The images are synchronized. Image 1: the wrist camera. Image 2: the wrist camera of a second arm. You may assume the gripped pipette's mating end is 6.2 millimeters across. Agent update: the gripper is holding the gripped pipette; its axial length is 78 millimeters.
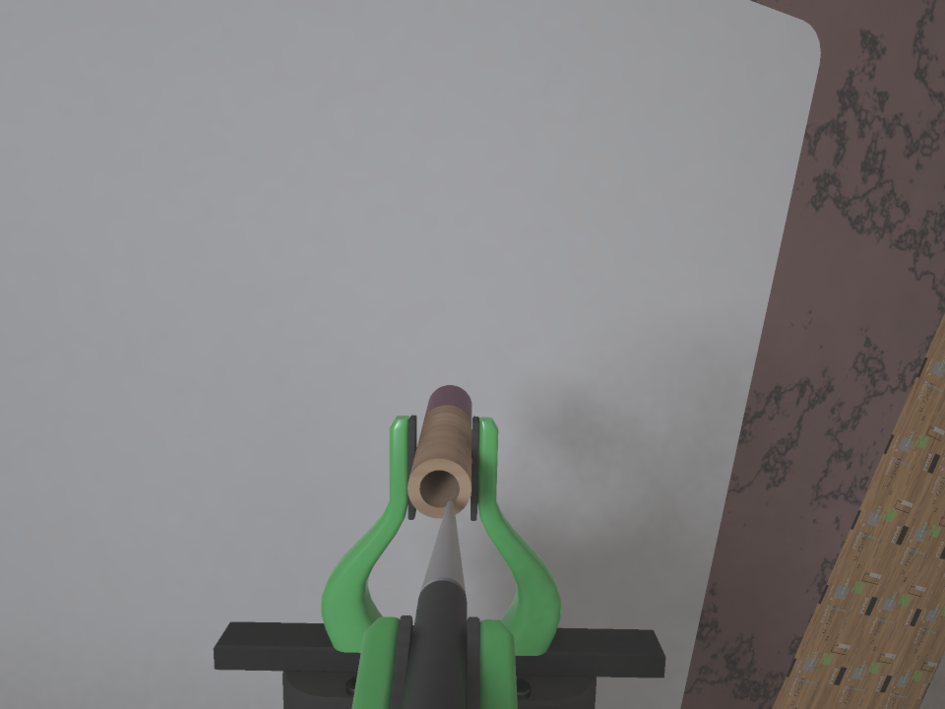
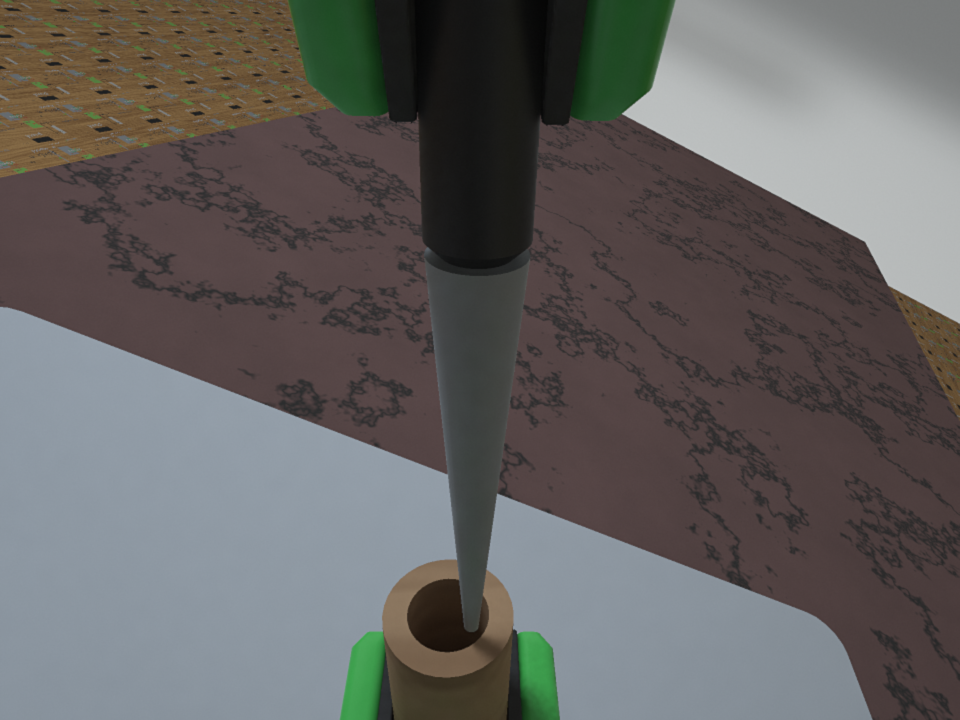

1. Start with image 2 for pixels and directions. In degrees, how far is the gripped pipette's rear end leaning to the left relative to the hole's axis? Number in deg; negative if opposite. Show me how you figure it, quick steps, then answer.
Tip at (471, 625)
30 mm back along its center line: (476, 321)
If it were straight, that would be at (473, 337)
The difference has a component of 3.2 px to the right
At about 16.36 px/mm, that's 3.2 / 16.36 = 0.2 mm
Its rear end leans asin(0.2 / 30) = 0° that way
Answer: 0

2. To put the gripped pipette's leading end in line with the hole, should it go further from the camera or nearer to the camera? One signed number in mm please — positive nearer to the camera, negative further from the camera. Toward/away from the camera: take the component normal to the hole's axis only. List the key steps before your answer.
Image 2: tip at (471, 625), hole at (448, 613)
Image 1: tip at (450, 503), hole at (439, 489)
Let g be the gap along the axis, d the offset away from image 2's camera, and s the offset to the right in image 2
s ≈ 2.0 mm
In image 2 it looks -1.1 mm out along the axis: 0.55 g + 0.84 d - 0.02 s = -1.1
In image 1 it looks 2.4 mm out along the axis: 0.4 g - 0.91 d - 0.13 s = 2.4
Solving: g = 1.5 mm, d = -2.3 mm
Answer: -2.3

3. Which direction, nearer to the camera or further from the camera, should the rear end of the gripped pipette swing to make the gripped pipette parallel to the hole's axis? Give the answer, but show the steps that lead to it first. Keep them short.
If it were straight, the gripped pipette would be seen about 32° from end-on
It's seen about 36° from end-on
Its rear end leans 36 - 32 = 4° further from the camera, so its tip points nearer to the camera
Answer: Nearer
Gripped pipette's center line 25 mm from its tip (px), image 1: (445, 566)
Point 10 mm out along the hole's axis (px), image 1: (436, 512)
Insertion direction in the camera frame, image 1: [0.00, -0.21, 0.98]
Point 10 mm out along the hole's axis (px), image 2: (446, 541)
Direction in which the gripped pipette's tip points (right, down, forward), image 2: [-0.02, 0.85, 0.53]
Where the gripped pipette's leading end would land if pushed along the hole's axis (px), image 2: (471, 636)
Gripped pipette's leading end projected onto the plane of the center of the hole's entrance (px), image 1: (450, 500)

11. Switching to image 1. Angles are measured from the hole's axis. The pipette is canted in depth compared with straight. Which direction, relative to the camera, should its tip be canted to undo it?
Toward the camera
